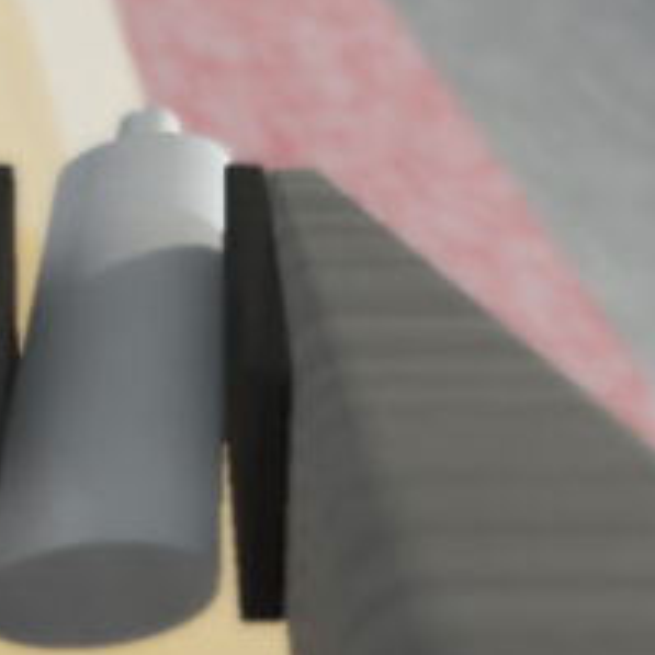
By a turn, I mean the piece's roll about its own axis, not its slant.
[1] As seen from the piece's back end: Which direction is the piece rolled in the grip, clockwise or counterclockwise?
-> Counterclockwise

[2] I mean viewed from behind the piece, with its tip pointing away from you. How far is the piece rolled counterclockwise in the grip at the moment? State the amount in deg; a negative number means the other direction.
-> 11
